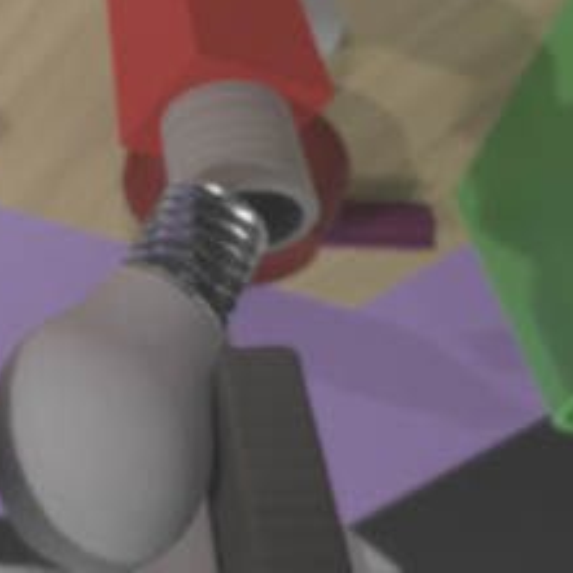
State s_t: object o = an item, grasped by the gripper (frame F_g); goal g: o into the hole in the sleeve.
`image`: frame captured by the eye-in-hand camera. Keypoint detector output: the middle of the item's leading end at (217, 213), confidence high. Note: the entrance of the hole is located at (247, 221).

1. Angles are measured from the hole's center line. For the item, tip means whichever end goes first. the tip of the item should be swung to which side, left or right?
left
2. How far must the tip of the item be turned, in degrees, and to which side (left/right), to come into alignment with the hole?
34 degrees, left
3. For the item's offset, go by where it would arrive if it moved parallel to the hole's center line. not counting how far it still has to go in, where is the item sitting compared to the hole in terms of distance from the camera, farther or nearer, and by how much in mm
nearer, 9.6 mm
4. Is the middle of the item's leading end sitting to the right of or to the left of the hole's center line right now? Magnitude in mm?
left, 3.6 mm
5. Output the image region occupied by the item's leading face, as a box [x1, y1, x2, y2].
[170, 175, 268, 250]
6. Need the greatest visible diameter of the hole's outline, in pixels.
113 px
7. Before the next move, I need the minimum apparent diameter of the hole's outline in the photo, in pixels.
59 px
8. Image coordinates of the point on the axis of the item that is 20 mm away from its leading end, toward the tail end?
(140, 353)
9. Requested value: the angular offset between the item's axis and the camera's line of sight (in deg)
62°
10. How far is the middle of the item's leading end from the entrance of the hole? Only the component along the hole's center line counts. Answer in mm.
3.8 mm
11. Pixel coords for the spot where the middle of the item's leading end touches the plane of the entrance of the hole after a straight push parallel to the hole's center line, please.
(212, 187)
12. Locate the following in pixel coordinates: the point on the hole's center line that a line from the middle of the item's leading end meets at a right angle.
(253, 247)
